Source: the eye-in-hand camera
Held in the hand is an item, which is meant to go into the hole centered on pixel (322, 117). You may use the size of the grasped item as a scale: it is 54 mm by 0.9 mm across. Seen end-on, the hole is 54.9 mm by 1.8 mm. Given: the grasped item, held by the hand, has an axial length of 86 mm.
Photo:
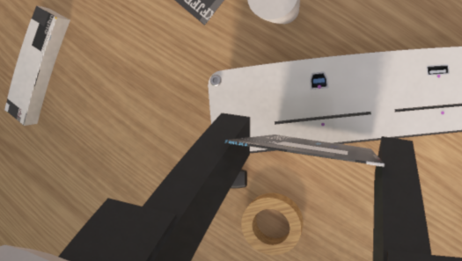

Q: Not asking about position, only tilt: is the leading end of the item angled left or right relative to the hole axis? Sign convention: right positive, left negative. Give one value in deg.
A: 0
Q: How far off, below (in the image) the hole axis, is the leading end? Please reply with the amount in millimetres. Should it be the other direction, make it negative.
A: 14
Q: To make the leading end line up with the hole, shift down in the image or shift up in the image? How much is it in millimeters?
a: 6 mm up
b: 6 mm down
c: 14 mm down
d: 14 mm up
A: d
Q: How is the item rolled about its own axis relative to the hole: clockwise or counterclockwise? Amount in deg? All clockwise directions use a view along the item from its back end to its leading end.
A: 14° clockwise
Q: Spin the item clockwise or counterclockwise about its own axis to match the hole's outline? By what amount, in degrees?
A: 14° counterclockwise
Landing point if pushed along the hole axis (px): (322, 141)
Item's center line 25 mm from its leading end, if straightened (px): (318, 144)
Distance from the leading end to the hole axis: 14 mm
